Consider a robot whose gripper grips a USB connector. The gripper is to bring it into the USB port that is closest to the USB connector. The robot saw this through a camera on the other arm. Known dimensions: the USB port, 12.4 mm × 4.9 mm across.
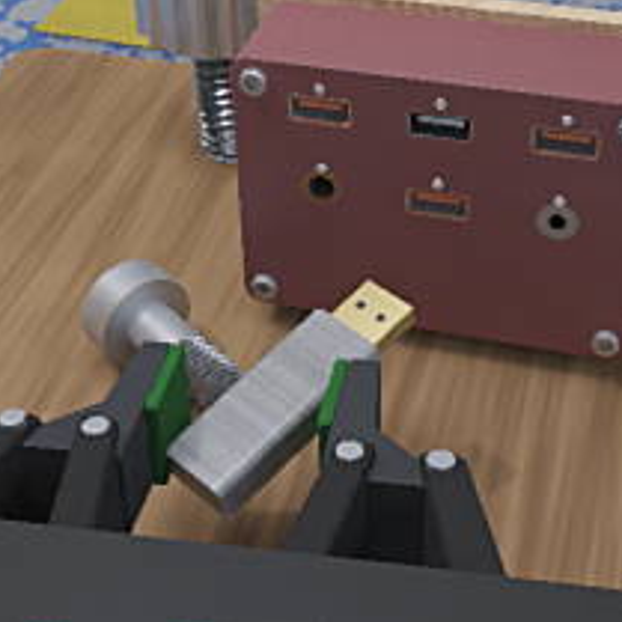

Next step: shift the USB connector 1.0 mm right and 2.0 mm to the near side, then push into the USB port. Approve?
Not yet. Tilt the USB connector's tail end 22 degrees right and 25 degrees to the near side, pivoting on its leading end. Then make that move, and slide it straight in.

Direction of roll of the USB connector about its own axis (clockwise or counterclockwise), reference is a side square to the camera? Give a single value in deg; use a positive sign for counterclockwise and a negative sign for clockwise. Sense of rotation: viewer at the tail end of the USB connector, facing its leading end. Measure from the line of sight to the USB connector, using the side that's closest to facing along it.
33
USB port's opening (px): (436, 204)
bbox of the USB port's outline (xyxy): [408, 190, 466, 218]
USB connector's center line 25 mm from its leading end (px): (303, 383)
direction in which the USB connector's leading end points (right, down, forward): [0.69, -0.62, 0.37]
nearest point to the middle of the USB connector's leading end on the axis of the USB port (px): (400, 294)
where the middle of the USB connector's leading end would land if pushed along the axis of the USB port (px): (429, 209)
